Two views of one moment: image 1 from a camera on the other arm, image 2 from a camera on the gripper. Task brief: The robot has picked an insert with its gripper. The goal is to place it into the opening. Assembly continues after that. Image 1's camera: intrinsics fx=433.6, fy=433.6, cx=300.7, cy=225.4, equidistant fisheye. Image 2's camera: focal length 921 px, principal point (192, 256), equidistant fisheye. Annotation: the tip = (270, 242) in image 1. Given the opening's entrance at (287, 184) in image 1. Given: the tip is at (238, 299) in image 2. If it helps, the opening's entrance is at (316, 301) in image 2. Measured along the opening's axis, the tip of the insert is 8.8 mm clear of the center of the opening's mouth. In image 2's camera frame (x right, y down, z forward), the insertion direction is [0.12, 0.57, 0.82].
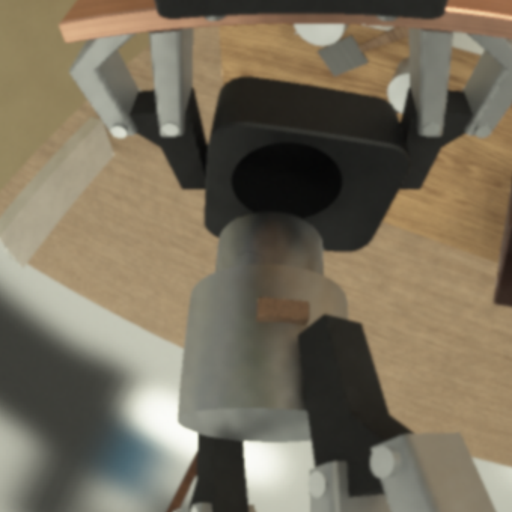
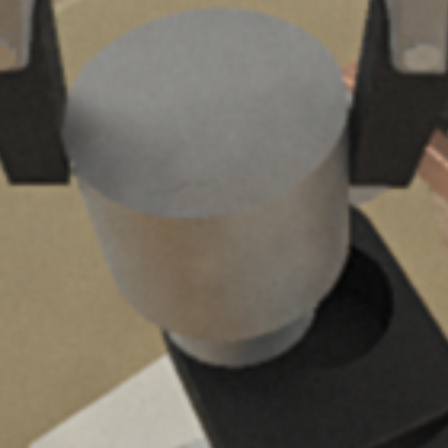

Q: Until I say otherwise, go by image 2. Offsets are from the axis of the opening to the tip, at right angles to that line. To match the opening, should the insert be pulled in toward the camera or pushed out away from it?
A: Pushed out

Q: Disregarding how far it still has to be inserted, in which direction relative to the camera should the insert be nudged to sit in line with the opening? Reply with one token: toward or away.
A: away

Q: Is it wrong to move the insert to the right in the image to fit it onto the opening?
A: No

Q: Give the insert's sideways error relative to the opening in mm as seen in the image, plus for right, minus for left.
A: -15 mm

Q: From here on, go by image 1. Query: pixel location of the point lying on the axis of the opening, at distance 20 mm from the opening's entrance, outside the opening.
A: (287, 243)

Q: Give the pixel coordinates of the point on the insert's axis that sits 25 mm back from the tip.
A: (268, 321)

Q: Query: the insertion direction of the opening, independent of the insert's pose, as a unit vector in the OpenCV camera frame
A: [-0.02, -0.78, 0.62]

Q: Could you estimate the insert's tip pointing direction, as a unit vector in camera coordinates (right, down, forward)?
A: [-0.01, -0.79, 0.61]

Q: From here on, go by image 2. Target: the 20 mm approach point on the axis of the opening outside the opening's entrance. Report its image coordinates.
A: (315, 242)

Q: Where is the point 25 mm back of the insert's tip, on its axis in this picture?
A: (223, 219)

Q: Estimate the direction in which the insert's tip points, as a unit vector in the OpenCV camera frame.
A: [0.14, 0.56, 0.81]

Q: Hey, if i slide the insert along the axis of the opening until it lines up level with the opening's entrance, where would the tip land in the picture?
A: (241, 322)

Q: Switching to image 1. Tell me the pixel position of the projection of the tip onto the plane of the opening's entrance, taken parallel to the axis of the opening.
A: (271, 218)

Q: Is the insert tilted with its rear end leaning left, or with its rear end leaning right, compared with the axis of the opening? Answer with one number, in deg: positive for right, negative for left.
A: -0.4
